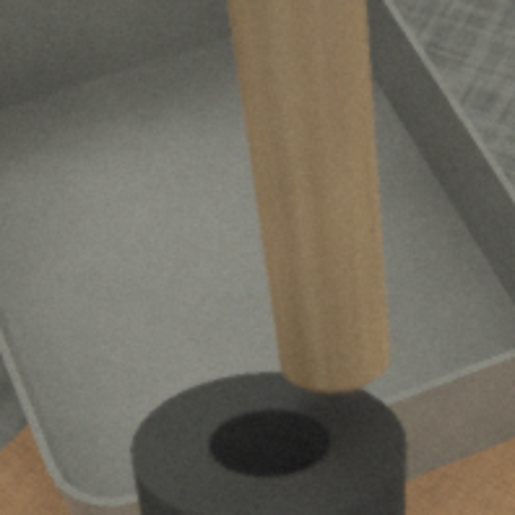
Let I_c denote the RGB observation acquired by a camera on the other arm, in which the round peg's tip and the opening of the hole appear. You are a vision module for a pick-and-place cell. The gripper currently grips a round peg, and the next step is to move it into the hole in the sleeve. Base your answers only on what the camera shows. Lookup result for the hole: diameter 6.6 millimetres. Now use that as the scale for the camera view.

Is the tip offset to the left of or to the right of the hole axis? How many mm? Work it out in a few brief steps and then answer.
Tip at (336, 368), hole at (270, 442)
Gap along the axis ≈ 1.8 mm
Pushed straight in, it lands at (337, 395)
Its miss has a component of 69.2 px to the right
Scale that way ≈ 18.09 px/mm
Offset = 69.2 / 18.09 = 3.8 mm
Final answer: right, 3.8 mm
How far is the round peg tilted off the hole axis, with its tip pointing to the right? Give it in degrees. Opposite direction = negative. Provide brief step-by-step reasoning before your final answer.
Tip at (336, 368)
10 mm back along its center line: (317, 196)
If it were straight, that would be at (330, 192)
The difference has a component of 12.9 px to the left
At about 19.92 px/mm, that's 12.9 / 19.92 = 0.6 mm
Its rear end leans asin(0.6 / 10) = 3° that way, so its tip points to the right
Final answer: +3
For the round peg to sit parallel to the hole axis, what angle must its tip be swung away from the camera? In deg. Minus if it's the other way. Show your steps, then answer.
Tip at (336, 368)
10 mm back along its center line: (317, 196)
If it were straight, that would be at (330, 192)
The difference has a component of 3.0 px nearer to the camera
At about 8.16 px/mm, that's 3.0 / 8.16 = 0.4 mm
Its rear end leans asin(0.4 / 10) = 2° that way, so its tip points further from the camera
Final answer: -2
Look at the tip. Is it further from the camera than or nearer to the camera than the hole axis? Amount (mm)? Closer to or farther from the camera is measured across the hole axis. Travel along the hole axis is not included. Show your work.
Tip at (336, 368), hole at (270, 442)
Gap along the axis ≈ 1.8 mm
Pushed straight in, it lands at (337, 395)
Its miss has a component of 44.0 px further from the camera
Scale that way ≈ 9.78 px/mm
Offset = 44.0 / 9.78 = 4.5 mm
Final answer: further, 4.5 mm
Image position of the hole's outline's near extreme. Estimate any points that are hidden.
(270, 477)
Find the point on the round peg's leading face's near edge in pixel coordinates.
(338, 393)
